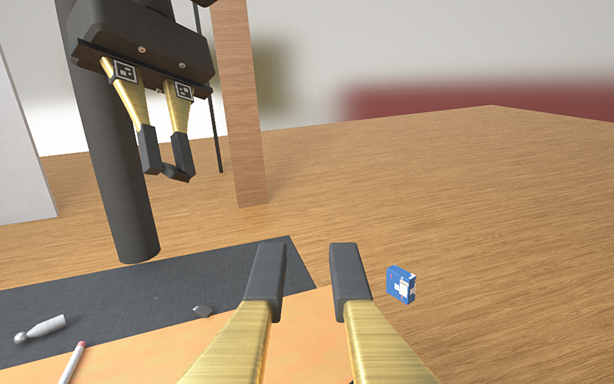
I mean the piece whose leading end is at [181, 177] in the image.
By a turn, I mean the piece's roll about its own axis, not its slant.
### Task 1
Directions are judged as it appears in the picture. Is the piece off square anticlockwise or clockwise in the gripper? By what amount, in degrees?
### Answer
clockwise, 8 deg

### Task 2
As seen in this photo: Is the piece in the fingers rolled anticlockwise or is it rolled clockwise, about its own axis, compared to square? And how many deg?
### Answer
clockwise, 8 deg

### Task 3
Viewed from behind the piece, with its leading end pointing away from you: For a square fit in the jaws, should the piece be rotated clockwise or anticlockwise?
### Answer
clockwise

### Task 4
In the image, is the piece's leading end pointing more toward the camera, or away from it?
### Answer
toward

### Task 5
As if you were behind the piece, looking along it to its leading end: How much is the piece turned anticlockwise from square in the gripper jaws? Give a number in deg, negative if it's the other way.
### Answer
8
